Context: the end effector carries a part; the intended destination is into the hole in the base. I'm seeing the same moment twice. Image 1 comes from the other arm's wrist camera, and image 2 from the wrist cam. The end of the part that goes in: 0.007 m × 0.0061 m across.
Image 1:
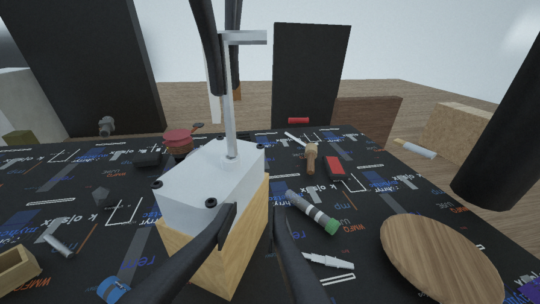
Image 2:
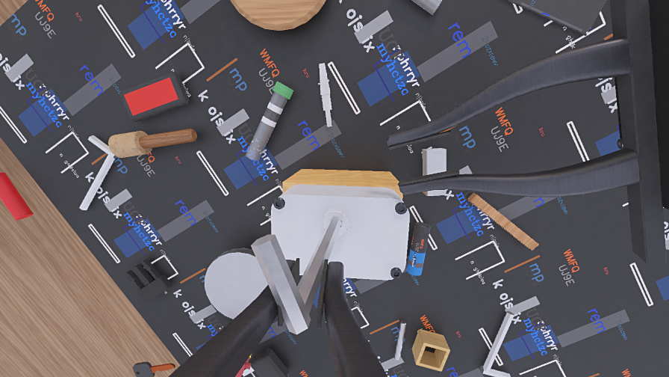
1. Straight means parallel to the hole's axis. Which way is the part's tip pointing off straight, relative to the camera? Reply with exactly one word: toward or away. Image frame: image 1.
toward
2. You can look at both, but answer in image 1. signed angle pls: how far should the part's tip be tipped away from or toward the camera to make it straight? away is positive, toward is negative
+7°
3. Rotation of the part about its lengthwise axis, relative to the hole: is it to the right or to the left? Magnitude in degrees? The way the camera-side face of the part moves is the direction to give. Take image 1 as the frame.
20 degrees right
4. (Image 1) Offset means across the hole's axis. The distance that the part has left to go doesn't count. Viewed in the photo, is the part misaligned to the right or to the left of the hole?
Right
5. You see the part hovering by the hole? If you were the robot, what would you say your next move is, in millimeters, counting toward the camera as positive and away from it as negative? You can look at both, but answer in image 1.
-1.2 mm
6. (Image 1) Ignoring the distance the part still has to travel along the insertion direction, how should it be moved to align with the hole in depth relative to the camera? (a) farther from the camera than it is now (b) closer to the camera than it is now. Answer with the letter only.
a
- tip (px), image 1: (232, 155)
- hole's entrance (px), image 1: (230, 156)
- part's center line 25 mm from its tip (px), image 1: (229, 121)
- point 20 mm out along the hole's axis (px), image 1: (228, 131)
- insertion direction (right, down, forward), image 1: [-0.03, 0.85, 0.52]
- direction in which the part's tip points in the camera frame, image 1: [0.01, 0.91, 0.42]
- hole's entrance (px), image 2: (335, 223)
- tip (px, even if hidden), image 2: (335, 221)
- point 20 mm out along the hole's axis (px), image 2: (332, 237)
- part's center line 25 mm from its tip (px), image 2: (326, 242)
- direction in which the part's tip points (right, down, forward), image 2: [0.17, -0.27, 0.95]
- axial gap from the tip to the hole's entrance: 1.5 mm
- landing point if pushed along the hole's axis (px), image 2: (335, 220)
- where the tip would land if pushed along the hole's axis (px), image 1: (233, 157)
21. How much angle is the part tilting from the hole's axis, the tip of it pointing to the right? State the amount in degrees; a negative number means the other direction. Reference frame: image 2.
+5
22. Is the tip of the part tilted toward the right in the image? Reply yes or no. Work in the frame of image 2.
yes
